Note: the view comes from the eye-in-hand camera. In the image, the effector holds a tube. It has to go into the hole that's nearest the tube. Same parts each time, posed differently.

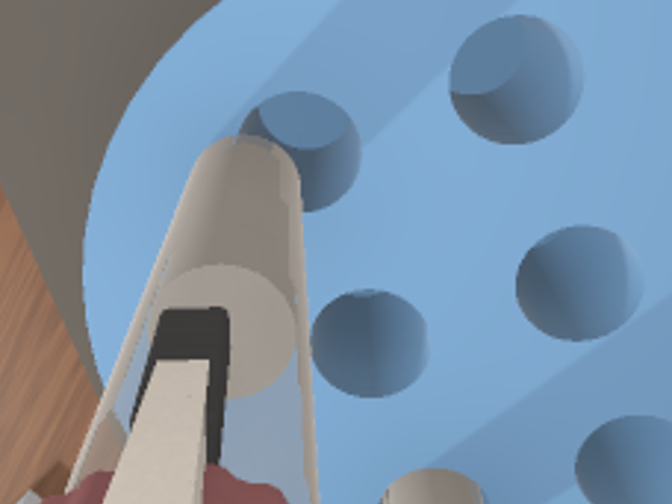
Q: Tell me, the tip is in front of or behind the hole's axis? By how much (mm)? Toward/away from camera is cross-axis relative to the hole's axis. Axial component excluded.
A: 12.2 mm behind
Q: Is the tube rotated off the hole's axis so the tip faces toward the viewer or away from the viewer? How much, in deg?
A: 1 degree away
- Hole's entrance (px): (298, 153)
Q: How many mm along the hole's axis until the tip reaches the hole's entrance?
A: Hard to tell from this far: roughly 0 to 9 mm. A closer look would settle it.

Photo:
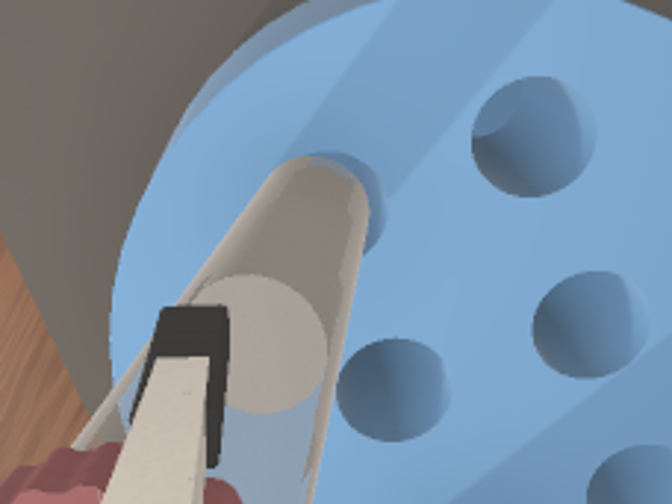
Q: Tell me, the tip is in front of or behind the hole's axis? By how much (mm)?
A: 2.4 mm in front
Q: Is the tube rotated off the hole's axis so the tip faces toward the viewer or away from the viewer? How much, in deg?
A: 5 degrees away
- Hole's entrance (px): (326, 210)
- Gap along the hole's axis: 3.4 mm

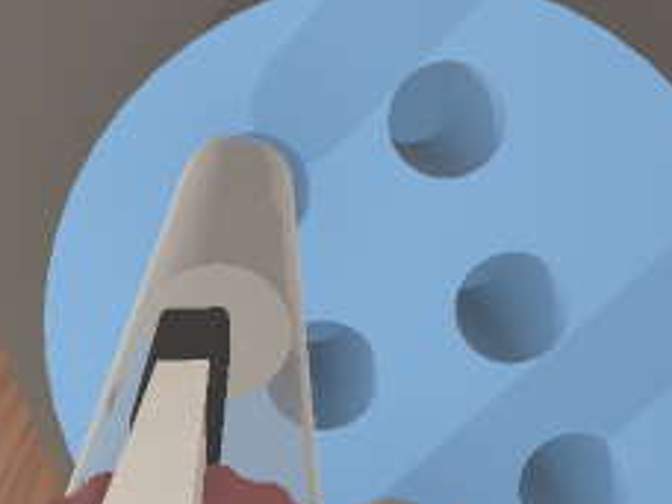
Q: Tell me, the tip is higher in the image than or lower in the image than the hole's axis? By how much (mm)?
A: 4.1 mm higher
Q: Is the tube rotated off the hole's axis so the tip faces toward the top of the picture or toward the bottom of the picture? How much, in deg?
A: 6 degrees up
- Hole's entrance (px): (252, 191)
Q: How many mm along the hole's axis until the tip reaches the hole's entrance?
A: Hard to tell when looking along the axis: roughly 0 to 21 mm. A look from the side would settle it.

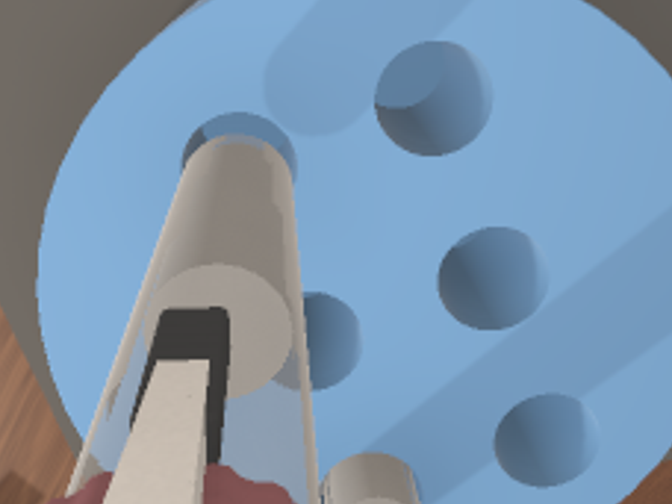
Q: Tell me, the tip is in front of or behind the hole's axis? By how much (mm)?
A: 0.0 mm
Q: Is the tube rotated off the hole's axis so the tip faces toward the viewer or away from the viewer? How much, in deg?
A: 0 degrees
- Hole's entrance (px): (239, 168)
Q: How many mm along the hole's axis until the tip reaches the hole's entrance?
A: Hard to tell from this far: roughly 2 to 23 mm. A closer look would settle it.

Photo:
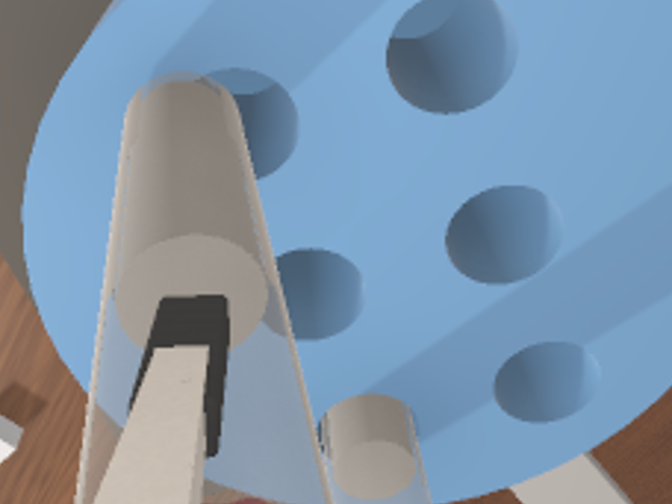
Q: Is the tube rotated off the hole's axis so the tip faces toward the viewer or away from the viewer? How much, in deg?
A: 3 degrees away
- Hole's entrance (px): (235, 127)
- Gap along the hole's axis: 1.8 mm

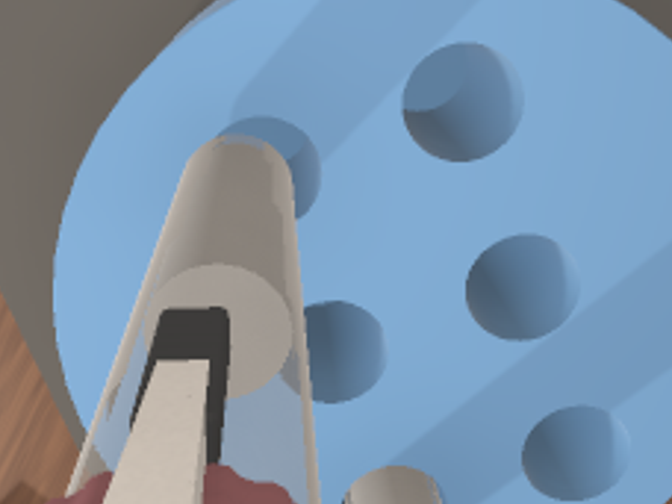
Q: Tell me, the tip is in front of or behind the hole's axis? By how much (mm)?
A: 0.9 mm behind
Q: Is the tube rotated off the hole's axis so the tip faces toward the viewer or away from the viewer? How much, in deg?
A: 0 degrees
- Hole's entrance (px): (261, 174)
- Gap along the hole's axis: 8.2 mm
